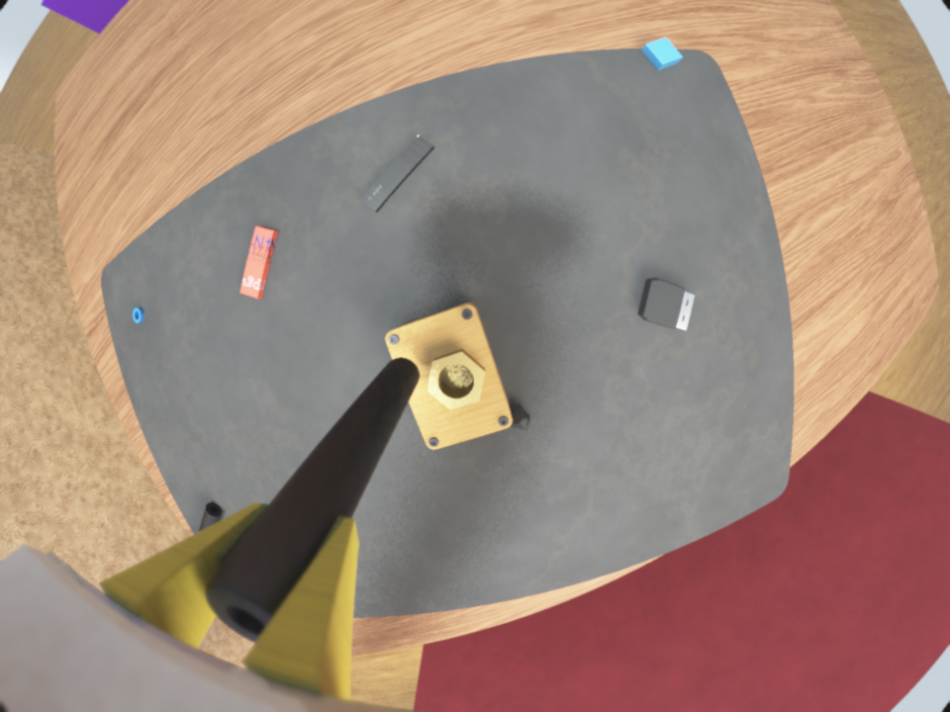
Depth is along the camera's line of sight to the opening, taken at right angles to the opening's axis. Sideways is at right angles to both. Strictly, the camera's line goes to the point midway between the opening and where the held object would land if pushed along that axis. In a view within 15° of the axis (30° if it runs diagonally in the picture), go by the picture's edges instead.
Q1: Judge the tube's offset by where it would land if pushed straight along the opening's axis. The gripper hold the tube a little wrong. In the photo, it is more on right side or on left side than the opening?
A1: Left side
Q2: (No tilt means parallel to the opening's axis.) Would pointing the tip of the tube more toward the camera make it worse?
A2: Yes
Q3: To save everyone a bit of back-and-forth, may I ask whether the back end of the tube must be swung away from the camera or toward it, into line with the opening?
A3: Toward
